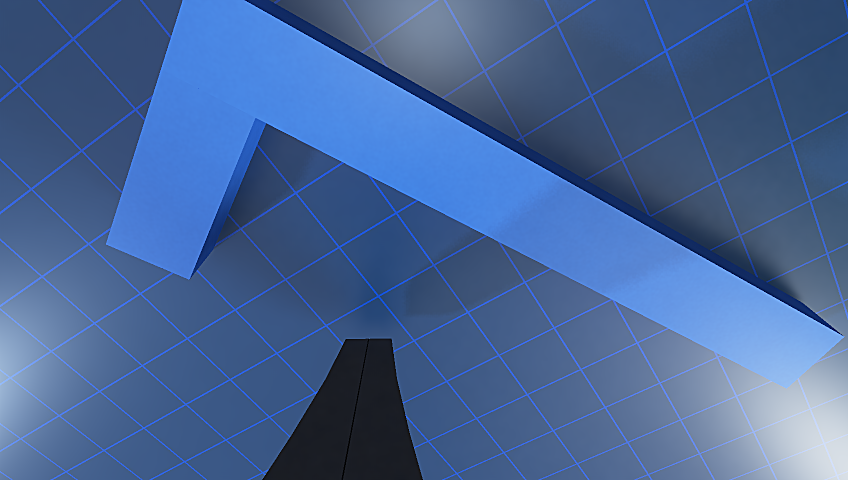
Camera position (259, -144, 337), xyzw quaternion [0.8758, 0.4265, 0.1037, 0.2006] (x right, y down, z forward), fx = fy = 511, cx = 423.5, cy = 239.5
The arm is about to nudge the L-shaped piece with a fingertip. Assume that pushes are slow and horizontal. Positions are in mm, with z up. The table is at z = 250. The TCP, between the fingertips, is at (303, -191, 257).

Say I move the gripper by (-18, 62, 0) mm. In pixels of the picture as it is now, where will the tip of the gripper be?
(606, 74)

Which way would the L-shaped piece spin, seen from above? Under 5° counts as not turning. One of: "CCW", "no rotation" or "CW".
CCW

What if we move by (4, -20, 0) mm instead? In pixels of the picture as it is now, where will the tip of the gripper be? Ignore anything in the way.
(308, 413)
